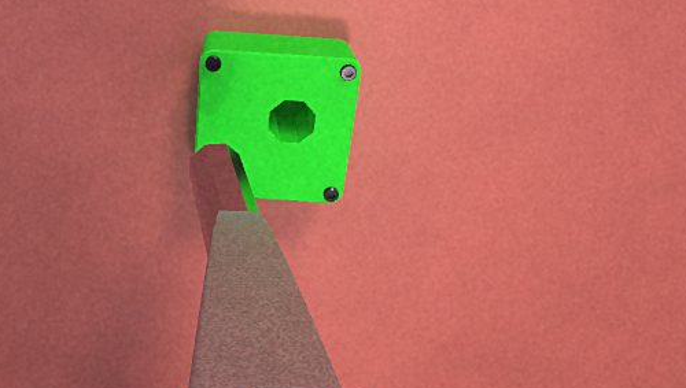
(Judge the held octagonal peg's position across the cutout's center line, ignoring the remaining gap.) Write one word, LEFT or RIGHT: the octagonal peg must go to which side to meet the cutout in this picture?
RIGHT
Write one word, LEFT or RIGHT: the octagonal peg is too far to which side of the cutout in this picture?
LEFT
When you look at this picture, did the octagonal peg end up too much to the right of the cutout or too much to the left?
left
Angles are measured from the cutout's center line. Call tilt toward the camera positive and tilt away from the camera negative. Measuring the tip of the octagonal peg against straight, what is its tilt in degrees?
+11°
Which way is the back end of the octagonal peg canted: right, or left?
It's canted right.
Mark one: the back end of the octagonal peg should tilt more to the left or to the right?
left
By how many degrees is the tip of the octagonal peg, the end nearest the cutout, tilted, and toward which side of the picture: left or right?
11° to the left
